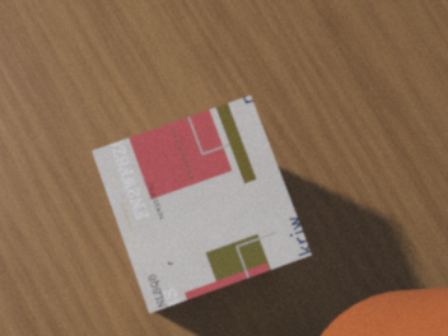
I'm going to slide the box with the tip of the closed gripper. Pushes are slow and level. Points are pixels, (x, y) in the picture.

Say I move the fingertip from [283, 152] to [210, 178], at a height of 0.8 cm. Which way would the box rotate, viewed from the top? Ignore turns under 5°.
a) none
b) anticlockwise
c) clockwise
b
